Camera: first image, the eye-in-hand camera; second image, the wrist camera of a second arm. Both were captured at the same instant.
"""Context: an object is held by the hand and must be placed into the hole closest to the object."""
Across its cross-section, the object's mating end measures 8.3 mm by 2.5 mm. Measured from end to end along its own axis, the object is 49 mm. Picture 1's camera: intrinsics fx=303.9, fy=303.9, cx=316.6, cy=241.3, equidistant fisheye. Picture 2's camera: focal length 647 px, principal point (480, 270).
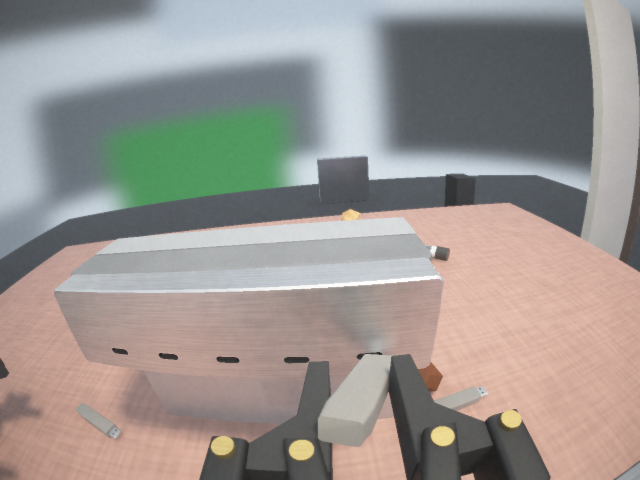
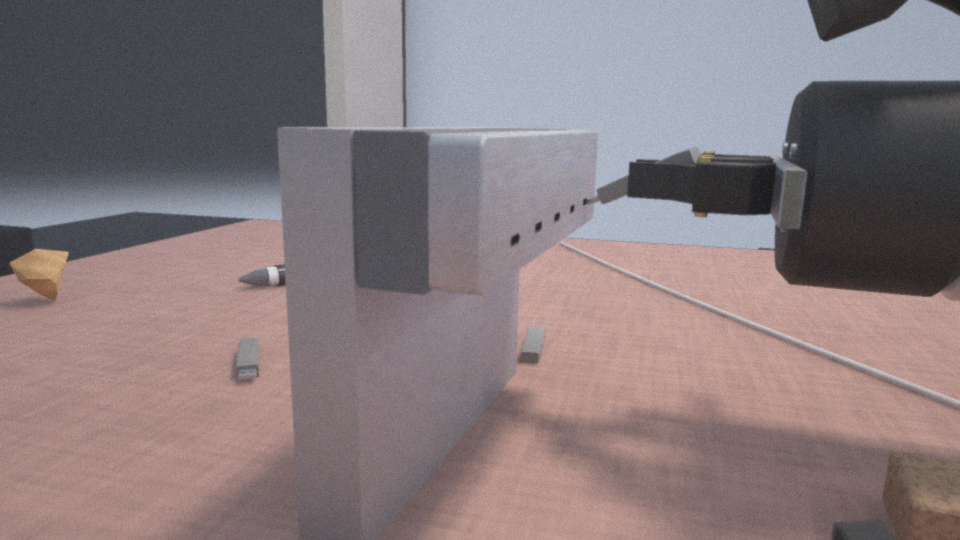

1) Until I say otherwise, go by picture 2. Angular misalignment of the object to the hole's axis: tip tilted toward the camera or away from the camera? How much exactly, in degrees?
Away, 23°
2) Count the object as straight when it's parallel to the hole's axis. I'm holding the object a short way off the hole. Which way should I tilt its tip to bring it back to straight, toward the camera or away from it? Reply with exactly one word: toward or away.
toward
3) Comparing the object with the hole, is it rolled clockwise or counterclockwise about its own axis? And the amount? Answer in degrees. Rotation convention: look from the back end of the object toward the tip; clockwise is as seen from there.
0°
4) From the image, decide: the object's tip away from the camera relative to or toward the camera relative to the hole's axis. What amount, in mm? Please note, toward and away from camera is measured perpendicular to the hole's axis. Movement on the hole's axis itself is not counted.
Away, 4.4 mm
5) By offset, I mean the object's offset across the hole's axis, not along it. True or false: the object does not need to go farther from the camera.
True
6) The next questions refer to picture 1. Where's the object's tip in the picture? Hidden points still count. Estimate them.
(383, 358)
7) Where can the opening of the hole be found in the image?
(369, 355)
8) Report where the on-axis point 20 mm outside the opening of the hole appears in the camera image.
(377, 401)
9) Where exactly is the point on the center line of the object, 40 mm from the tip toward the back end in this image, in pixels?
(352, 411)
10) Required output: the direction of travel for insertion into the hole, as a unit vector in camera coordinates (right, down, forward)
[0.02, -0.37, 0.93]
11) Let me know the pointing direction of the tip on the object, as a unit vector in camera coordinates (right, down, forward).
[0.36, 0.07, 0.93]
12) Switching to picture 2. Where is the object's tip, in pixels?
(590, 201)
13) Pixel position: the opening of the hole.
(584, 201)
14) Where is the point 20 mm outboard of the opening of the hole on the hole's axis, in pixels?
(633, 204)
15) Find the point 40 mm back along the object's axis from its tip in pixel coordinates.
(674, 164)
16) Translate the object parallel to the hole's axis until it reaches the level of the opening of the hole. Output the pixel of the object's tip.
(586, 201)
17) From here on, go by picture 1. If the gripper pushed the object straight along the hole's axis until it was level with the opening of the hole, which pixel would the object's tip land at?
(382, 355)
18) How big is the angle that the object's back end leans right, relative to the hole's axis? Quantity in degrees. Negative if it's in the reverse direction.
-14
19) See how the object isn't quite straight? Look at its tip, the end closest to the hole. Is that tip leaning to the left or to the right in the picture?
Right
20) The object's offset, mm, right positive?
4.3 mm
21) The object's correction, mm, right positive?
-4.3 mm
